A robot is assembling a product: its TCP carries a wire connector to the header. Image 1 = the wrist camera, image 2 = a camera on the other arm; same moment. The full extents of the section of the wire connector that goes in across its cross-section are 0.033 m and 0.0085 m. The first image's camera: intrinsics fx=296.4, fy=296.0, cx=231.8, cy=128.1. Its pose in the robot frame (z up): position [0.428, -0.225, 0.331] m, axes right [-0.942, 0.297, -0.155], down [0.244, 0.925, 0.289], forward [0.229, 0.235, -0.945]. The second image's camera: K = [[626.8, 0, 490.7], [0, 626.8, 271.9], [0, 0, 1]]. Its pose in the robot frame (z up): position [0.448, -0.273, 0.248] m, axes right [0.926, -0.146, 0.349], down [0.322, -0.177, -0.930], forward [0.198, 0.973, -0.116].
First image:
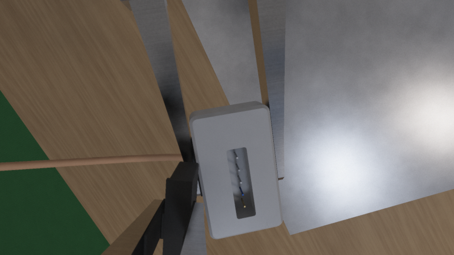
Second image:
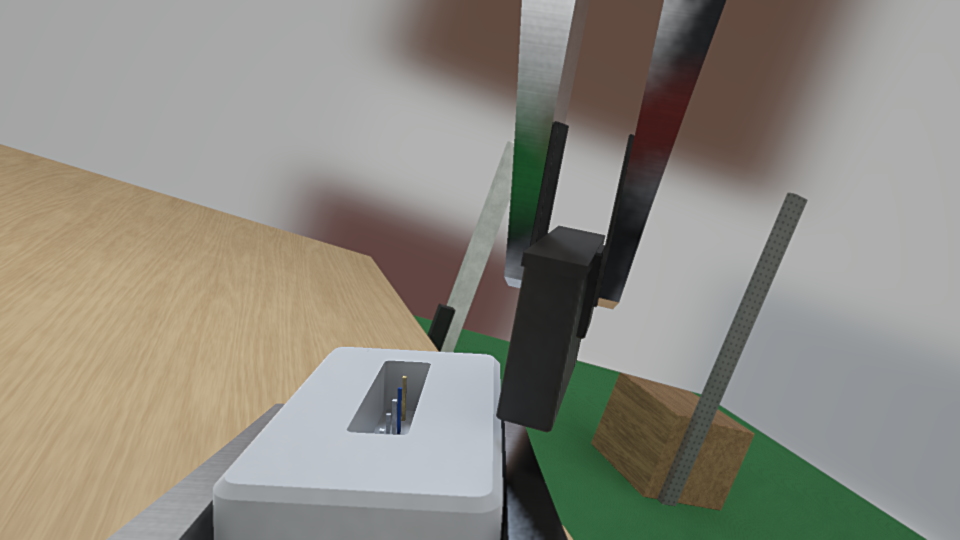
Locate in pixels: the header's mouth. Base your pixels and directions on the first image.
(241, 184)
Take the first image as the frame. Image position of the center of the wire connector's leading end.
(186, 198)
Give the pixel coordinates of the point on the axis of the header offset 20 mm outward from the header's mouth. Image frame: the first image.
(250, 204)
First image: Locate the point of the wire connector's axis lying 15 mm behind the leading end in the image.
(181, 214)
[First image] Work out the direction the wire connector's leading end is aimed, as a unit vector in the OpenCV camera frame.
[-0.01, -0.17, 0.99]
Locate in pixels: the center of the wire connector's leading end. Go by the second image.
(541, 386)
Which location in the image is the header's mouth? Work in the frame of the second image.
(394, 392)
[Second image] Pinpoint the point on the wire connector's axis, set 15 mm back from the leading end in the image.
(558, 303)
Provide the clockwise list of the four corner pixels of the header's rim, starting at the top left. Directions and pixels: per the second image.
(385, 360), (431, 362), (407, 435), (344, 432)
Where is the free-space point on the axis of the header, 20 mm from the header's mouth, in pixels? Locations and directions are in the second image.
(398, 276)
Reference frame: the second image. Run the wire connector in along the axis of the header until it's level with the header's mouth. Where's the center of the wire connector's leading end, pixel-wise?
(540, 398)
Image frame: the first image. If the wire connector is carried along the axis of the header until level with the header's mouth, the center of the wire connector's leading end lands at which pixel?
(186, 196)
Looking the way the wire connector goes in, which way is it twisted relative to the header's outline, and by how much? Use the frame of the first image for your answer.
Clockwise, 14°
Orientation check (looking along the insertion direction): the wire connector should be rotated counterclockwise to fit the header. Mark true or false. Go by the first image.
True
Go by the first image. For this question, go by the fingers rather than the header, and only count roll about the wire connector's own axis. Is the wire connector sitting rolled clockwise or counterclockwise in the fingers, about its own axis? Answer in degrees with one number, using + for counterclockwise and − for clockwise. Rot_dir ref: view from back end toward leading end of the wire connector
0
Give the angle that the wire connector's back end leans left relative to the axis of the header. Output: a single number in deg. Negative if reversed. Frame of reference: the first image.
7
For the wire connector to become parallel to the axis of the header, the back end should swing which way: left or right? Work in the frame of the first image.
right
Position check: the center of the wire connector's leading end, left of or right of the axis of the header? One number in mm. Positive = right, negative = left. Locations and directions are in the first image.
-24.9
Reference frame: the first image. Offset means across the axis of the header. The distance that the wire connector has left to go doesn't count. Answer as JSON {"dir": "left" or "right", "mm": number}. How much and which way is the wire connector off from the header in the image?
{"dir": "left", "mm": 24.9}
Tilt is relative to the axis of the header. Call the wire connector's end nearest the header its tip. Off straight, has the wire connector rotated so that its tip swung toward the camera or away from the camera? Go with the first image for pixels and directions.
Away from the camera
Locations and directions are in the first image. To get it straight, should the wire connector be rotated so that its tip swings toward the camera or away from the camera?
Toward the camera
